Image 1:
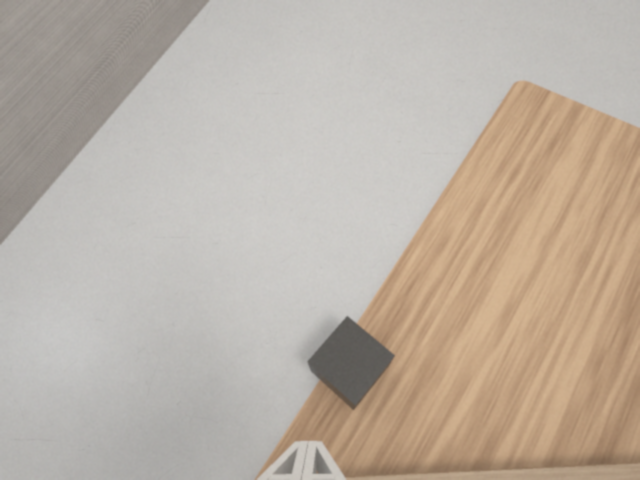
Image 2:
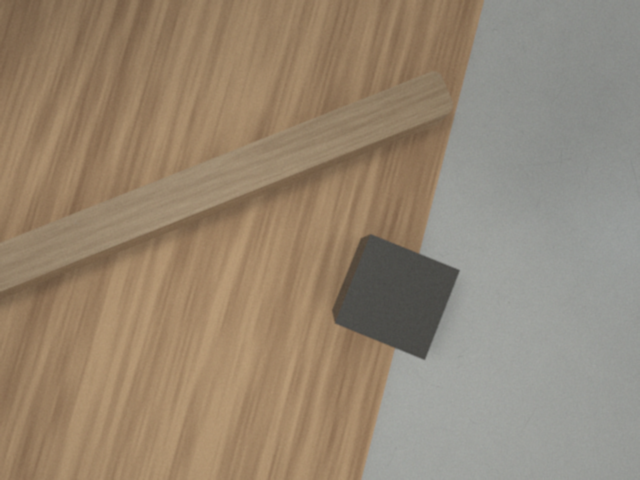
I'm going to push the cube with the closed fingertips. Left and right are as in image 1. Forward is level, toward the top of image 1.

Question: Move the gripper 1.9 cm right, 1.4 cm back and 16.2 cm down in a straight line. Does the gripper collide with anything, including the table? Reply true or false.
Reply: true
